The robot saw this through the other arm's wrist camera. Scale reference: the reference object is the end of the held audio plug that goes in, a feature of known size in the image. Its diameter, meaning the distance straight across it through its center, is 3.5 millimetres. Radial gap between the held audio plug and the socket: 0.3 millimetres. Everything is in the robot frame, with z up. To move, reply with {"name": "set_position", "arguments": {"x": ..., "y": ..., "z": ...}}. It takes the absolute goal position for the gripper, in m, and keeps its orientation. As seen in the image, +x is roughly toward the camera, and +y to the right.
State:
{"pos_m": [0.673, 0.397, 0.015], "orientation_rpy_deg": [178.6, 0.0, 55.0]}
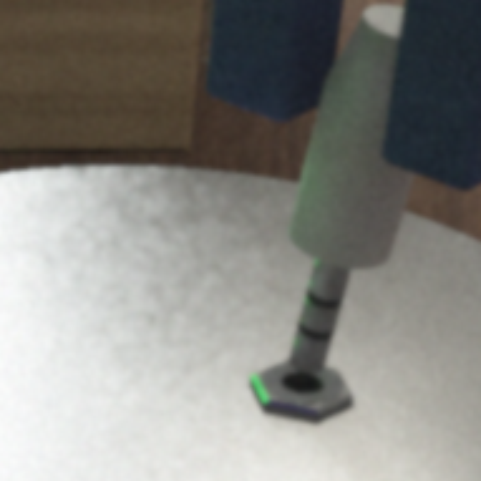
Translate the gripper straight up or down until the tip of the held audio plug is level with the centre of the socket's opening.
{"name": "set_position", "arguments": {"x": 0.673, "y": 0.397, "z": 0.013}}
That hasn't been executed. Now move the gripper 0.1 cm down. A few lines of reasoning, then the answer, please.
Now at [0.673, 0.397, 0.015]
Move by [0.000, 0.000, -0.001]
x: 0.673 + 0.000 = 0.673
y: 0.397 + 0.000 = 0.397
z: 0.015 - 0.001 = 0.014
Answer: {"name": "set_position", "arguments": {"x": 0.673, "y": 0.397, "z": 0.014}}
